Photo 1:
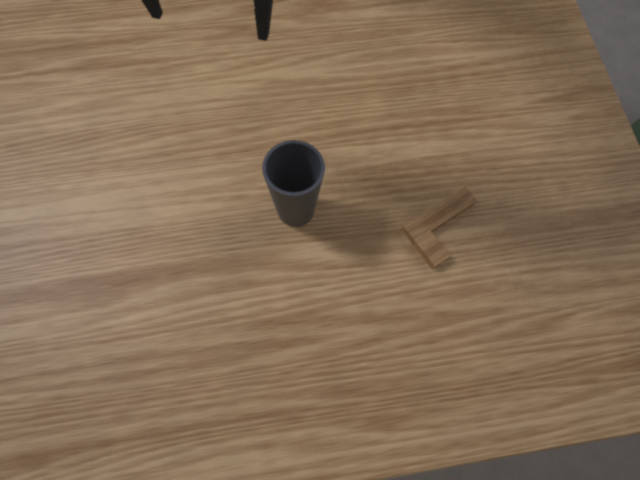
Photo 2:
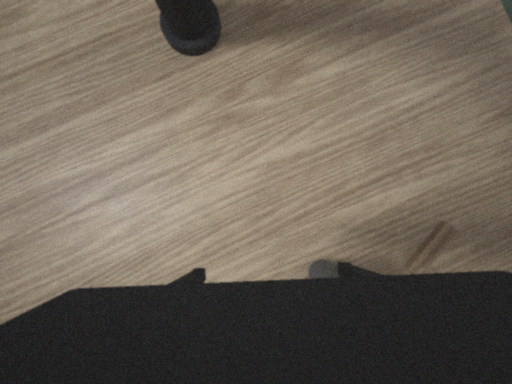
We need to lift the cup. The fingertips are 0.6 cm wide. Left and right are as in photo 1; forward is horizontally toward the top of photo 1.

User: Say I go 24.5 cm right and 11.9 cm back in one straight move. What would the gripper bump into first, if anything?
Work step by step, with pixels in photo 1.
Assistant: Path of the gripper's tip: (210, 25) to (506, 147)
Height above the table: 19.3 cm to 19.3 cm
Nothing is in the way.
Answer: Nothing
